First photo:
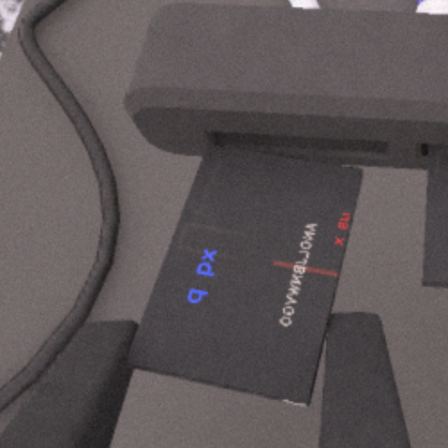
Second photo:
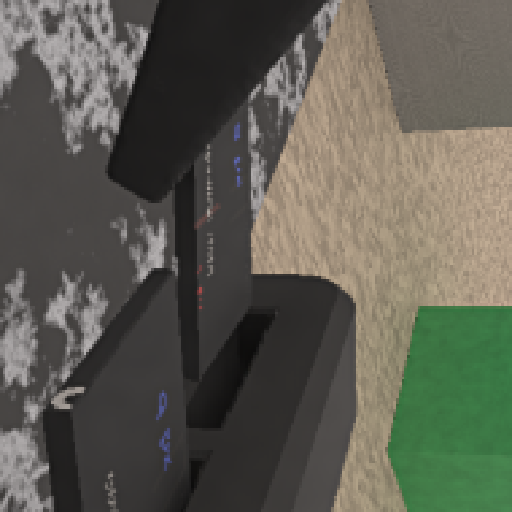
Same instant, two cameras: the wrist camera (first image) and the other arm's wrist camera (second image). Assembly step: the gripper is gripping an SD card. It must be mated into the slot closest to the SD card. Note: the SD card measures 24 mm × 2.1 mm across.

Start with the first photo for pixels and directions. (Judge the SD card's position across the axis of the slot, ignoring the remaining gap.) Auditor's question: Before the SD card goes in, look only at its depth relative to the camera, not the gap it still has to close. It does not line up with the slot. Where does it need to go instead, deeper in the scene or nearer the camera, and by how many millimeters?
Nearer the camera, 1.8 mm
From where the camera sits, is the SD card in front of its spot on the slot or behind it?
behind
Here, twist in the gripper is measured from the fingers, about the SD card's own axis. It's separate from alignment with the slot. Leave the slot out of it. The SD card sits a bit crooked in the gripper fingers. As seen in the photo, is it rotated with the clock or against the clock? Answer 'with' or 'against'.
against
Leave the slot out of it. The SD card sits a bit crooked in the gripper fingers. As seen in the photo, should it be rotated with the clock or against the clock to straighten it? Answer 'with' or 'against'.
with
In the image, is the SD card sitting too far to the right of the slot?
No
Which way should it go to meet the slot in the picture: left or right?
Right
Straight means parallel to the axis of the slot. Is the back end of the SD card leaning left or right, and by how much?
Left, 7°
